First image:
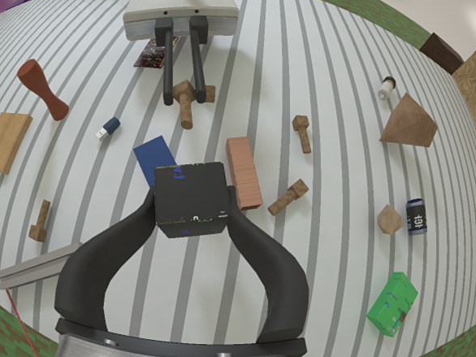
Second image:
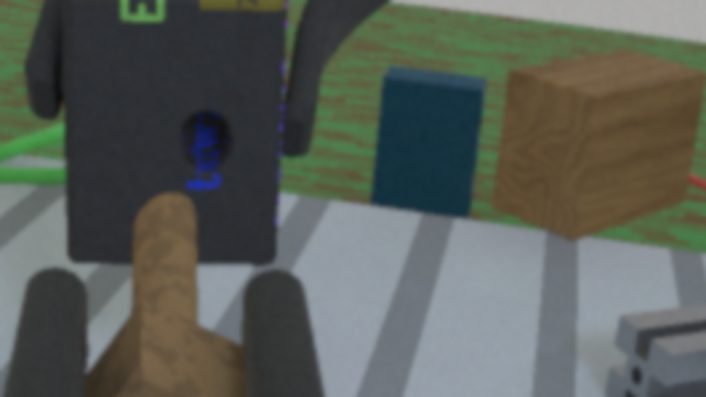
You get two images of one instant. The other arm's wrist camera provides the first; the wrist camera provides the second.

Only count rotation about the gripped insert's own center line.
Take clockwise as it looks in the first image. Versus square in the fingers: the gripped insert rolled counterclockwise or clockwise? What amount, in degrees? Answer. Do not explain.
counterclockwise, 31°

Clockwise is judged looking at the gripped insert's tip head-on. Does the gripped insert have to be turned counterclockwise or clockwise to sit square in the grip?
clockwise

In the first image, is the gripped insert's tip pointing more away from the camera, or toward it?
toward
